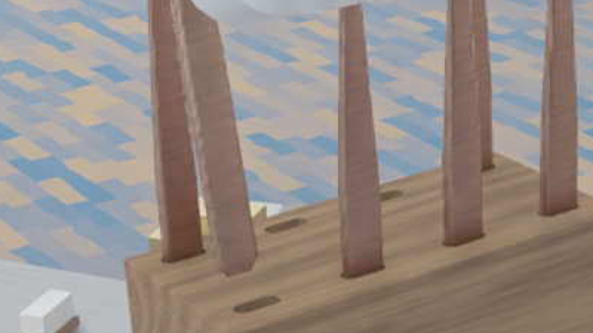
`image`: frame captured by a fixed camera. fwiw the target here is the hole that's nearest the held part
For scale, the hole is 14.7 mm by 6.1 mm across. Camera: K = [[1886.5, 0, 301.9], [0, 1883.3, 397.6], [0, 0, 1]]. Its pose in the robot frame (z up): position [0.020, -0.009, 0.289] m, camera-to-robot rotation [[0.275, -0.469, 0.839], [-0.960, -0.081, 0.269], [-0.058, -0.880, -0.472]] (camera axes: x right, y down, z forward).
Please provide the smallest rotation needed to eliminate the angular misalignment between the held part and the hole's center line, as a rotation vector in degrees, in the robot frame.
[8, -7, 0]
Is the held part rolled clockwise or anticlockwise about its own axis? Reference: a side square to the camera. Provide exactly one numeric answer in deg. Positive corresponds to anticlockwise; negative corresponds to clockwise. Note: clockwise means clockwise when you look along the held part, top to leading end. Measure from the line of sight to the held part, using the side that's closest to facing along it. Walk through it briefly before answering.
Across its leading end, its midline runs from (226, 276) to (251, 269)
Square to the camera, that would run from (225, 274) to (252, 270)
So it's rolled about 24° anticlockwise
Answer: 24
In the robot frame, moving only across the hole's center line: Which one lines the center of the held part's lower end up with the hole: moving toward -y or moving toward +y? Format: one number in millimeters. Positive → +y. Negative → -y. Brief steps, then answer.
Move to the right ≈ 4.2 mm, along [0.33, -0.94, 0.00]
Move further from the camera ≈ -4.5 mm, along [0.94, 0.33, 0.00]
y: 4.2 × -0.94 + -4.5 × 0.33 = -5.4 mm
Answer: -5.4
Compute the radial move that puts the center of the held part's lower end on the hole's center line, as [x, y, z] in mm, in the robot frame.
[-2.9, -5.5, 0.0]
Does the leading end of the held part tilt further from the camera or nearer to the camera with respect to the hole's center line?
nearer
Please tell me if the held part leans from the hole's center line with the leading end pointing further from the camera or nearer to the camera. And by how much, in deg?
9° nearer
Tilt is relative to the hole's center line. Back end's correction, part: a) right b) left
a
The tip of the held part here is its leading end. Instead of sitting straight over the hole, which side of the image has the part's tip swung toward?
Right
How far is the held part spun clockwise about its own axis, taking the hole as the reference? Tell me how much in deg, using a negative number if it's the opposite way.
2
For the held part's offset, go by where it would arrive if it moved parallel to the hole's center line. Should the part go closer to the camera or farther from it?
Closer
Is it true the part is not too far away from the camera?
No
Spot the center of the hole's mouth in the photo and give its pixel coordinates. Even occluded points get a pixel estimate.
(256, 304)
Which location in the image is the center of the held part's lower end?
(238, 272)
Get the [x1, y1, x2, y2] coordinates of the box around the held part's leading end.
[225, 268, 251, 276]
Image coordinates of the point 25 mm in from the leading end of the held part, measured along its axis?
(224, 187)
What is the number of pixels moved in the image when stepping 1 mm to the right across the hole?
3.5
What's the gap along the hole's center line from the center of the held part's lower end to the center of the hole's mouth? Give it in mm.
8.2 mm
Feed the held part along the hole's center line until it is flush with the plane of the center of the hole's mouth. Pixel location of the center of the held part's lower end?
(241, 298)
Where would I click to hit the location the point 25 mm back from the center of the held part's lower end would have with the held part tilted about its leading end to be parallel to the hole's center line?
(232, 190)
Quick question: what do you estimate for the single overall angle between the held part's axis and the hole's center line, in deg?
10
